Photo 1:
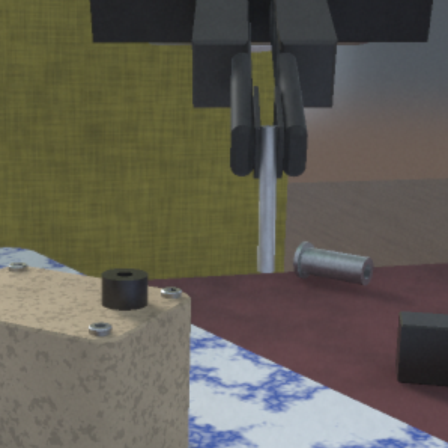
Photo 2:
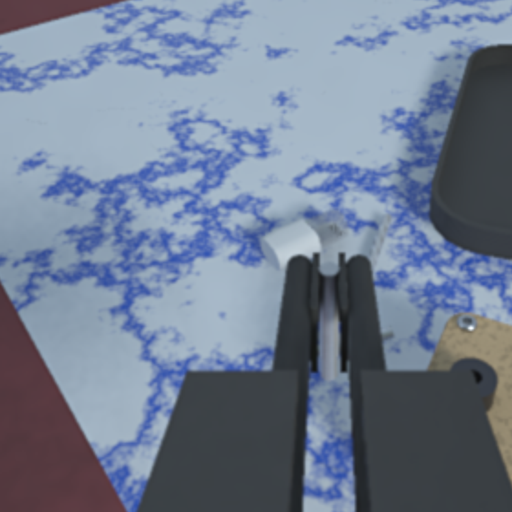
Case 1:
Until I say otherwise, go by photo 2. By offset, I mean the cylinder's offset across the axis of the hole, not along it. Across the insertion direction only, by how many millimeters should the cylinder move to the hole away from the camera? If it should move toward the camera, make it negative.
+5.4 mm
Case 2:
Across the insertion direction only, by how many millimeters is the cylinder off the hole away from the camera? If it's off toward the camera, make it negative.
-5.4 mm
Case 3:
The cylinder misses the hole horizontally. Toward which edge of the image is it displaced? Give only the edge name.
left
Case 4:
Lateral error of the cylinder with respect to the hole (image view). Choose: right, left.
Left
